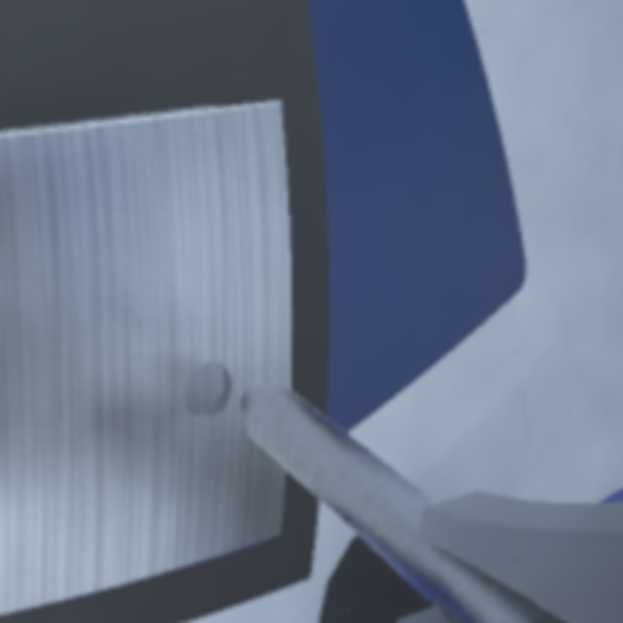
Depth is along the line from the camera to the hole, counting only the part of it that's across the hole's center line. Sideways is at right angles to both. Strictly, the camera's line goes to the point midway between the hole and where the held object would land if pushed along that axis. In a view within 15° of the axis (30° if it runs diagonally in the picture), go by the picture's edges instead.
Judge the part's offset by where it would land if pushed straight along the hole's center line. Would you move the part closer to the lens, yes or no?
Yes
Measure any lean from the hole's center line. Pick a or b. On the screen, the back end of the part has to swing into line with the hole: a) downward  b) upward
b
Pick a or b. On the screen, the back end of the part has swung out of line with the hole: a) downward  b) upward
a
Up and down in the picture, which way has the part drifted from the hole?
Up
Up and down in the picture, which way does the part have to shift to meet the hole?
Down
